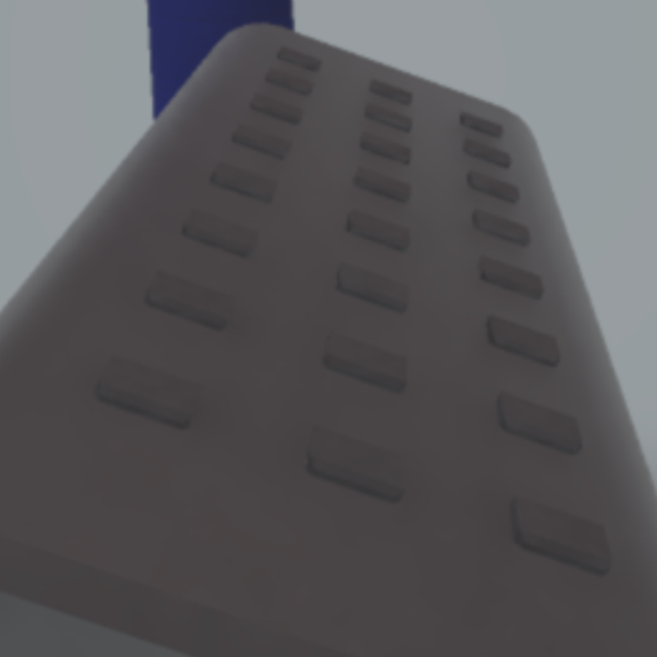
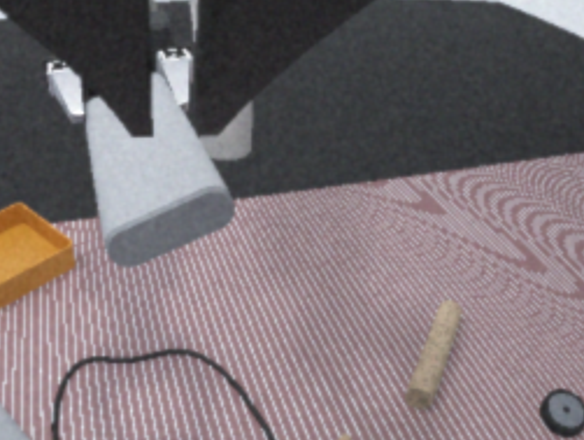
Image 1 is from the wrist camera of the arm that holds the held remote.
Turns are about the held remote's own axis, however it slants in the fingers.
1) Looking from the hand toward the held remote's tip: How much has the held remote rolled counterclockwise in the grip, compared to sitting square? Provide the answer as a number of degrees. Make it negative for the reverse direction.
-20

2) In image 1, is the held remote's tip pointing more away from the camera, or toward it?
Away

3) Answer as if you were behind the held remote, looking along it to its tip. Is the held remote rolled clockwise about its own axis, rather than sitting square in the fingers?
Yes
